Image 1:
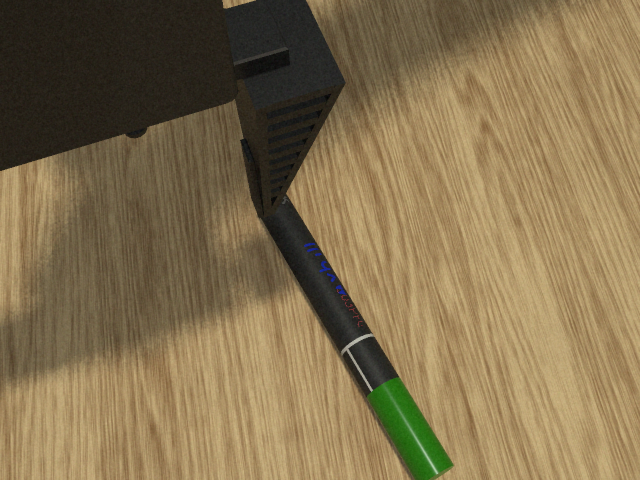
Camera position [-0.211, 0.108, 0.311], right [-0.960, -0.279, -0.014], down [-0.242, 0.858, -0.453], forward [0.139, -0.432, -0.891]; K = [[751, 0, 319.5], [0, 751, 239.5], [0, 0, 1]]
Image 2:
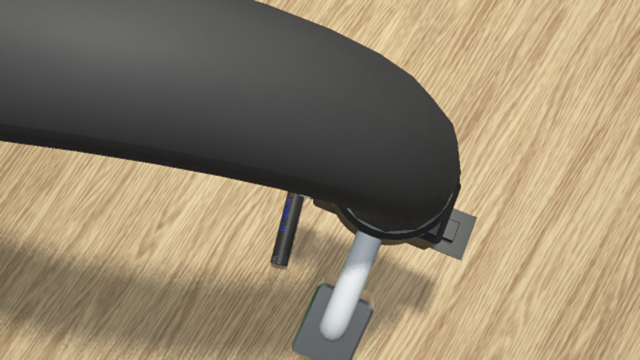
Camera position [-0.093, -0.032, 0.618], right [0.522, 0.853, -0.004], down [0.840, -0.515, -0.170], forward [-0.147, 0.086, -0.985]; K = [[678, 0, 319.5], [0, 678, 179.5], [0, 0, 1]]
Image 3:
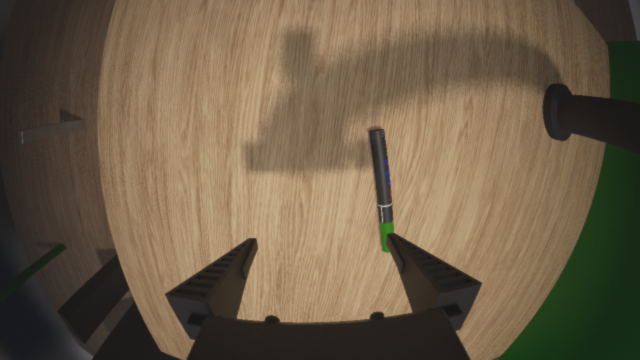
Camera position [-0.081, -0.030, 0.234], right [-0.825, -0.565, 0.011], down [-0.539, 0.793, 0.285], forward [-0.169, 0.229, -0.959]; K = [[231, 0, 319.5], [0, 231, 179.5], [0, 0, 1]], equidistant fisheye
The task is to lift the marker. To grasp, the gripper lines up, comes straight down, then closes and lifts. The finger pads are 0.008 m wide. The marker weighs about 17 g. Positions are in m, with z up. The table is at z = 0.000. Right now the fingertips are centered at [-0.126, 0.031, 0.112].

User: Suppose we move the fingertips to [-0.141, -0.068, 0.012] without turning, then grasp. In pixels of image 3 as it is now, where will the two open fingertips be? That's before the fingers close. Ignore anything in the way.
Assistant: [349, 117] and [426, 119]

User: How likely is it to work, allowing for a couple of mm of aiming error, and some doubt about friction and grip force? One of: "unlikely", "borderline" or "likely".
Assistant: unlikely

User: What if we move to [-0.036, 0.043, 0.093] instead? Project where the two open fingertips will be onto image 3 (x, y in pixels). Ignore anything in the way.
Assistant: [159, 173] and [258, 167]

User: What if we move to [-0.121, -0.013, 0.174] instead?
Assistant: [261, 244] and [490, 226]

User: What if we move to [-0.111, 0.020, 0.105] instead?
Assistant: [247, 213] and [376, 209]

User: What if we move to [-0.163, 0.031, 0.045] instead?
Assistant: [309, 224] and [395, 220]

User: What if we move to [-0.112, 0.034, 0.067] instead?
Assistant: [253, 207] and [355, 204]

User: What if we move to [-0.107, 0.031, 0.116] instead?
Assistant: [230, 230] and [365, 228]

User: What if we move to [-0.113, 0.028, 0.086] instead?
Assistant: [252, 212] and [366, 208]

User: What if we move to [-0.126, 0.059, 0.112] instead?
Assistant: [240, 269] and [359, 268]
